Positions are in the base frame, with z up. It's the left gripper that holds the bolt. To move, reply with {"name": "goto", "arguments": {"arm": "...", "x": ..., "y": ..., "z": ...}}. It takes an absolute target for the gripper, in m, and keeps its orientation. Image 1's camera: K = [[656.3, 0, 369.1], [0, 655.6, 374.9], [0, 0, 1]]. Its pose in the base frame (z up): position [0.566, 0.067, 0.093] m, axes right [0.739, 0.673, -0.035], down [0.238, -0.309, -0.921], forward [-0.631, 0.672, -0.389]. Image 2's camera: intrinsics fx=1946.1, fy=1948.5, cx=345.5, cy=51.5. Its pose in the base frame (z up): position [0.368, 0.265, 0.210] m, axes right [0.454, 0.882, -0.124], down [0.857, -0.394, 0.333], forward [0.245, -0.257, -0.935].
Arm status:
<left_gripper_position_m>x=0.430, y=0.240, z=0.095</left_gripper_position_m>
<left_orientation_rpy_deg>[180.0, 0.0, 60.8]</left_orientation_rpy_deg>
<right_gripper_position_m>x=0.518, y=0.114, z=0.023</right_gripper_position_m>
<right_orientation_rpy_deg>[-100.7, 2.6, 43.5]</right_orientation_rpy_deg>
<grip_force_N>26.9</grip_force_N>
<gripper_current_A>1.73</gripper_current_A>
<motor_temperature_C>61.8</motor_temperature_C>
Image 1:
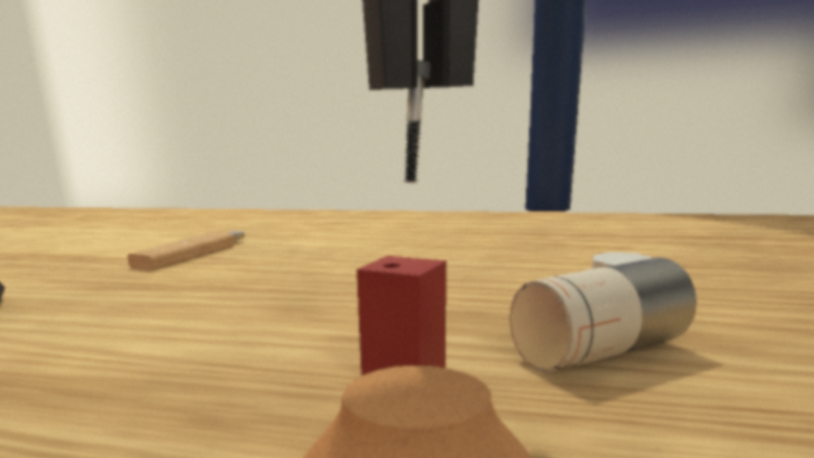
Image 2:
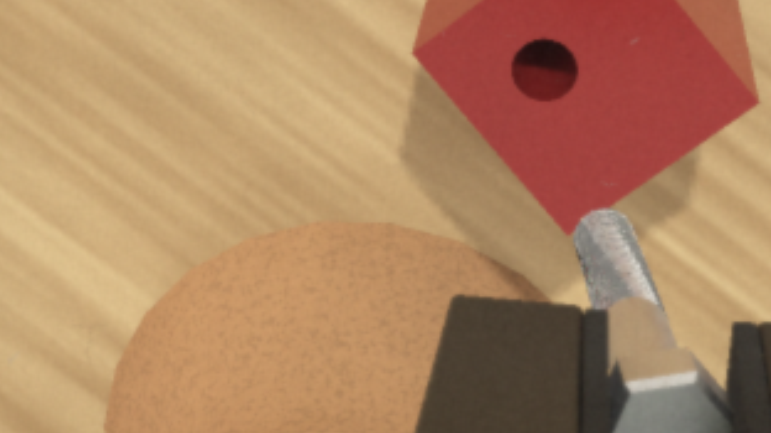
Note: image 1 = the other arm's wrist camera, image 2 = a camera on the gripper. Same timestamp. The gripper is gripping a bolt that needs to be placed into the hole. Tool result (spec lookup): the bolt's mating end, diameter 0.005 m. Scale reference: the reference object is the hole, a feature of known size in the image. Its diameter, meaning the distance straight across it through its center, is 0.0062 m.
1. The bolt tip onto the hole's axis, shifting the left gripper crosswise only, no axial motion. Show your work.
Now at x=0.430, y=0.240, z=0.095
Move by x=-0.006, y=-0.003, z=0.000
x: 0.430 - 0.006 = 0.424
y: 0.240 - 0.003 = 0.237
z: 0.095 + 0.000 = 0.095
So: {"name": "goto", "arguments": {"arm": "left", "x": 0.424, "y": 0.237, "z": 0.095}}
